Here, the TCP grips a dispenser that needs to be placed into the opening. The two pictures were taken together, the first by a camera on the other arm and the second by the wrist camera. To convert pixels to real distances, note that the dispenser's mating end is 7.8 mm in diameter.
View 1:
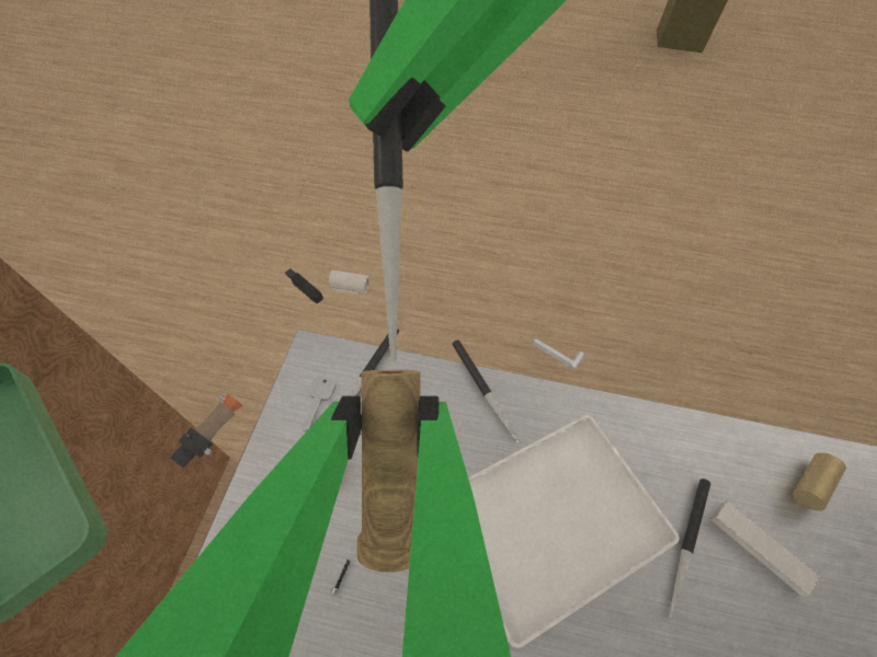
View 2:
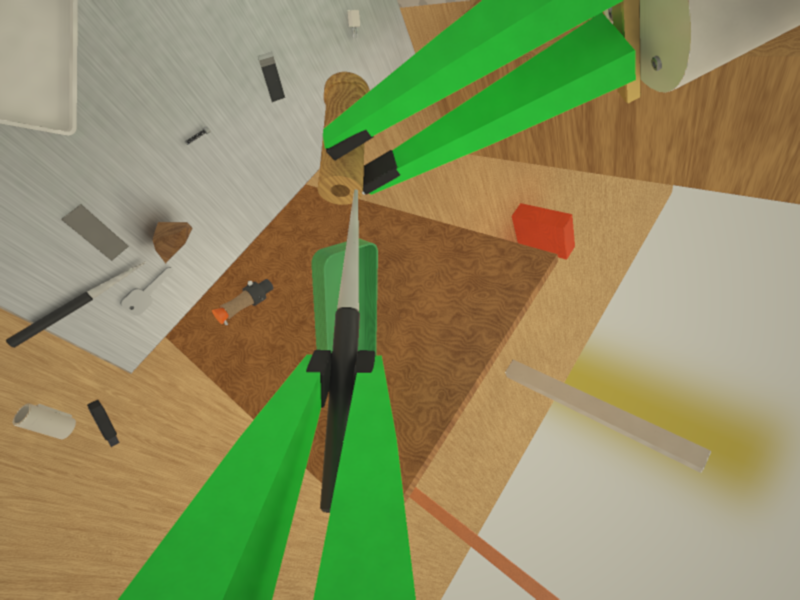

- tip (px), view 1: (393, 361)
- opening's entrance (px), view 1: (391, 372)
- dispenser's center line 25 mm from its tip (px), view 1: (391, 278)
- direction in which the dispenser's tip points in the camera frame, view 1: [0.03, 1.00, -0.02]
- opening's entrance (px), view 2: (340, 190)
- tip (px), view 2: (356, 190)
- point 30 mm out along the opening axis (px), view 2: (335, 252)
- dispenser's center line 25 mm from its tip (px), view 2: (352, 244)
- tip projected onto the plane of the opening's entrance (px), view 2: (356, 182)
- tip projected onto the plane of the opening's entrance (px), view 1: (393, 375)

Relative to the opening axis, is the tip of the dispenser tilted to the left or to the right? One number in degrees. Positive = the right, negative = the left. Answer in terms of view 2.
1

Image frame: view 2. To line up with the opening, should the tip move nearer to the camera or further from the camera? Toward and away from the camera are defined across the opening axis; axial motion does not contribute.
further

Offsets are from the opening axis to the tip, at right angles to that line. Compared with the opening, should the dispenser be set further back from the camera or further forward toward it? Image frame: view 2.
Further back

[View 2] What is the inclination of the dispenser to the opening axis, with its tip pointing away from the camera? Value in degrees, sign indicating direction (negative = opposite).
-3

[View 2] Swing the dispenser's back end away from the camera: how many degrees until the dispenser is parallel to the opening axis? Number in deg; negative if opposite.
-3

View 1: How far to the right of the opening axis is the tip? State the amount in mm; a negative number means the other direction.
0.8

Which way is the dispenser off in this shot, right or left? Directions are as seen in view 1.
It's off to the right.
